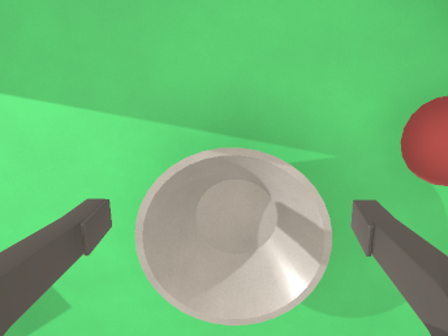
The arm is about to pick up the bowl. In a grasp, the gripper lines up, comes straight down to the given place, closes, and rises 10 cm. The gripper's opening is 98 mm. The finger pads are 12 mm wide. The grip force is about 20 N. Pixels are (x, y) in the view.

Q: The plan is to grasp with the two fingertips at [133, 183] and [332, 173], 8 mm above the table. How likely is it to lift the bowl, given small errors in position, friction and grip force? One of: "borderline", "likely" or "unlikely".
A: borderline
